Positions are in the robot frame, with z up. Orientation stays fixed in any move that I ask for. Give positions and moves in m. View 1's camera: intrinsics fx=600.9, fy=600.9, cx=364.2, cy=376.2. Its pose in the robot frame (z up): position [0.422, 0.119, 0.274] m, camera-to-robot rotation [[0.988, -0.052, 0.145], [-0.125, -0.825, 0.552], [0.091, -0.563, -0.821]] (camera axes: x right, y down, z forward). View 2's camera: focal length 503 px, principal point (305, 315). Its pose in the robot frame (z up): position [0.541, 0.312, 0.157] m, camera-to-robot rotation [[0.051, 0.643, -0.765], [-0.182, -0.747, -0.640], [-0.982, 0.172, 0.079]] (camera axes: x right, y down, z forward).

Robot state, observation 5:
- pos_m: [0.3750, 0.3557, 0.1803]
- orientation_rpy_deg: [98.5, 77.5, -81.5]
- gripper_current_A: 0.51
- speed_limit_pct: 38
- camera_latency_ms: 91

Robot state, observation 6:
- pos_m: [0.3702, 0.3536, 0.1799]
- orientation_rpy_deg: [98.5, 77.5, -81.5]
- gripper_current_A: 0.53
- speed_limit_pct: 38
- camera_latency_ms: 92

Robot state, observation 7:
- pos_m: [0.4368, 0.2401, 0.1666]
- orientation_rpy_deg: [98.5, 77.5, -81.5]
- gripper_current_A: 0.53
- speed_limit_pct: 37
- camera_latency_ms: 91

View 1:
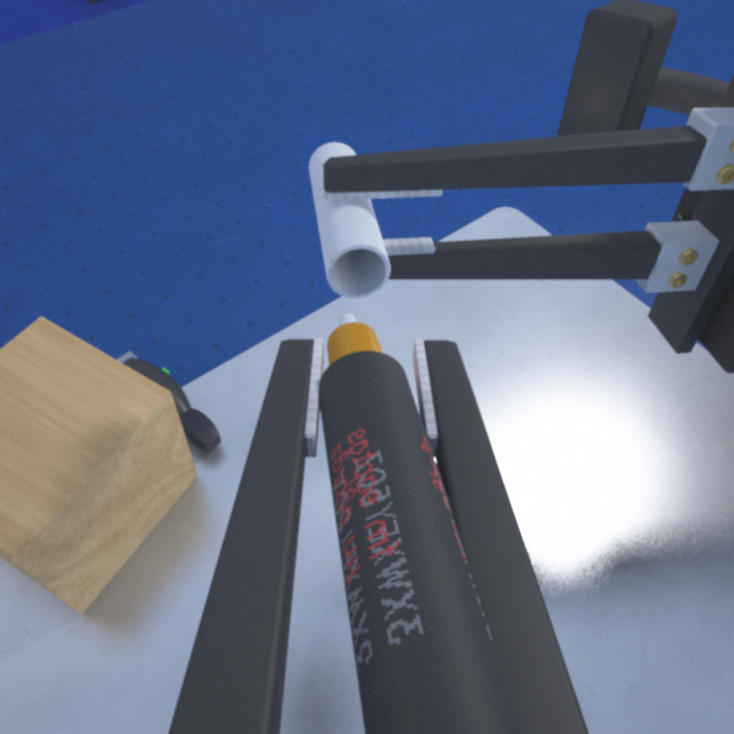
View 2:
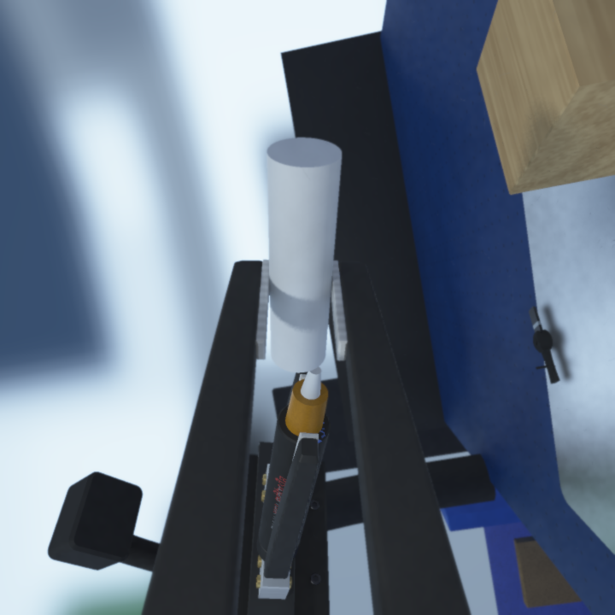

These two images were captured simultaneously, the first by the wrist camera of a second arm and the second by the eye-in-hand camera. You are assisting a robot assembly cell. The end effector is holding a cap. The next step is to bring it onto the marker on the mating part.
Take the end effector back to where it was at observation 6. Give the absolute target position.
[0.3702, 0.3536, 0.1799]
